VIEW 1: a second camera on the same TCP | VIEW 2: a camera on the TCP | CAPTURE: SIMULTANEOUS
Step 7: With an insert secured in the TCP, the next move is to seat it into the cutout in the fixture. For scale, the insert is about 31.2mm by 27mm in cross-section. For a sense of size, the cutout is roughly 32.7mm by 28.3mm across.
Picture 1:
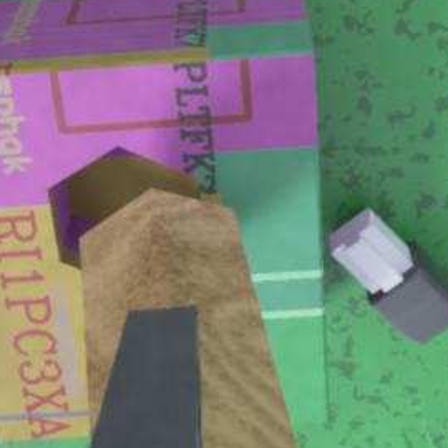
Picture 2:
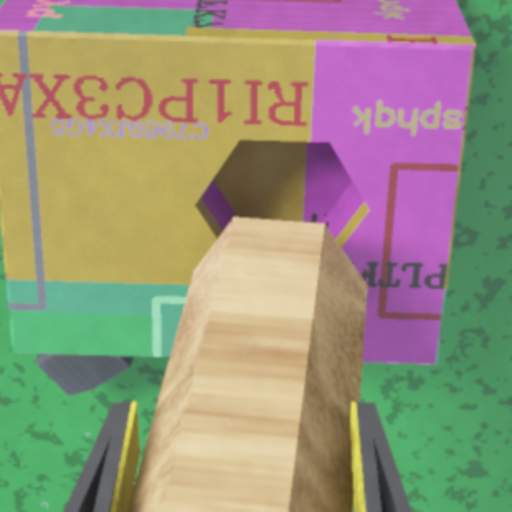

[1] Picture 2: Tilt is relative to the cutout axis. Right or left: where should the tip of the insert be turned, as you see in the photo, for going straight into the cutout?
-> left
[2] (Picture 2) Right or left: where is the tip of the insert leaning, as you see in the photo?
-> right
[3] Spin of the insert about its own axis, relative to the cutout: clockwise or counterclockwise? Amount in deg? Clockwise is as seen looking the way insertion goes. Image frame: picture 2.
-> Counterclockwise, 2°
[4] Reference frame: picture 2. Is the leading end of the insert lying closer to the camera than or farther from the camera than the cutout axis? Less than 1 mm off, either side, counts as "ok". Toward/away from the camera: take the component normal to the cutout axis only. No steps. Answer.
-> Farther
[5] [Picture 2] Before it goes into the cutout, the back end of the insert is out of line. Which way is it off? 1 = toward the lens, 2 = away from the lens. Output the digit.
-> 2
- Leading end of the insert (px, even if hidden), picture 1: [162, 252]
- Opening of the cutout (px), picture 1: [127, 221]
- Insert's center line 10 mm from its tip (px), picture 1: [168, 292]
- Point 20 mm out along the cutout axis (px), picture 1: [117, 289]
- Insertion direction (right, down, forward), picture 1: [0.00, -0.38, 0.93]
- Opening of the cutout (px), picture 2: [282, 207]
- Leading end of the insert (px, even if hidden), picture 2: [280, 273]
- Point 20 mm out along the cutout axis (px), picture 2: [281, 273]
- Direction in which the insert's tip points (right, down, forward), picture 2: [0.12, -0.51, 0.85]
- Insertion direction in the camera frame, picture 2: [0.00, -0.38, 0.93]
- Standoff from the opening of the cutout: 10 mm
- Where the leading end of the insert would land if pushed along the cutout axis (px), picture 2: [281, 239]
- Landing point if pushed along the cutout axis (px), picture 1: [165, 218]
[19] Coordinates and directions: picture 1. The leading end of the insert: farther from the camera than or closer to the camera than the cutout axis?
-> Closer
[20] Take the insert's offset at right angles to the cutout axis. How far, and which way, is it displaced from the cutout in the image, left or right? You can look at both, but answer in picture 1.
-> 7 mm right
